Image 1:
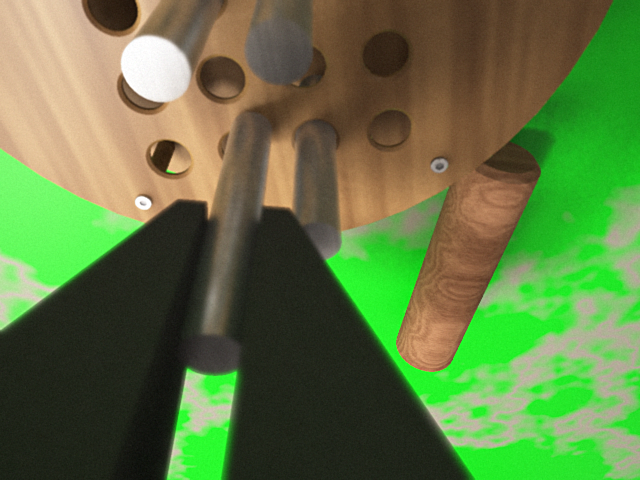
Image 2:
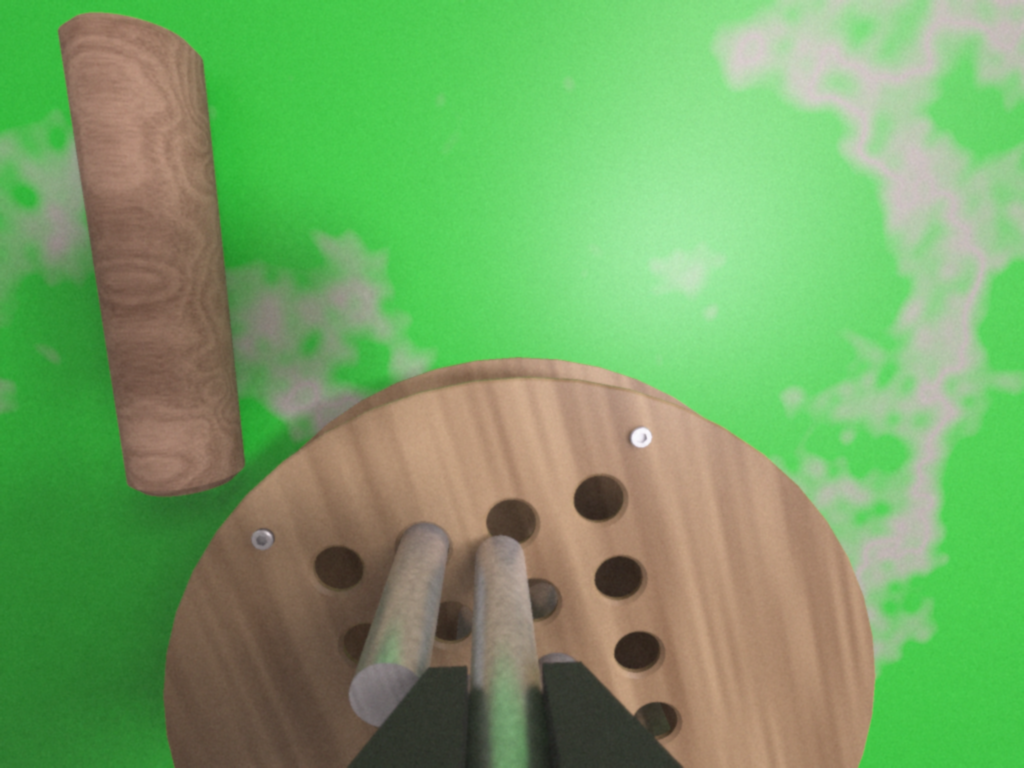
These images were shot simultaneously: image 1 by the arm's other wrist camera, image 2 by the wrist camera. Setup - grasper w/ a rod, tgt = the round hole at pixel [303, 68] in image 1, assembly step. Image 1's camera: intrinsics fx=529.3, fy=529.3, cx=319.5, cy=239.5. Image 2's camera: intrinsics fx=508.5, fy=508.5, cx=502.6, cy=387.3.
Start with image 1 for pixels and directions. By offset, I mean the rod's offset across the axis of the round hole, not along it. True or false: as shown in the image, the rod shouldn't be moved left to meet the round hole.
True
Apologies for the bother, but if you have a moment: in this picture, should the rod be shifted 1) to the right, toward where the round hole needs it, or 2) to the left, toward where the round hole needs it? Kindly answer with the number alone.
1
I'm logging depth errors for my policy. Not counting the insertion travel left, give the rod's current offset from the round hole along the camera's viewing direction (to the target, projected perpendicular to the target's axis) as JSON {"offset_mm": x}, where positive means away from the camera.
{"offset_mm": 15.4}
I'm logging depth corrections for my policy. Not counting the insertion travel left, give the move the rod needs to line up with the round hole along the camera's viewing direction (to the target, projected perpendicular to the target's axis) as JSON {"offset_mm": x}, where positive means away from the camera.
{"offset_mm": -15.4}
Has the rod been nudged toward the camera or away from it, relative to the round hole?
Away from it
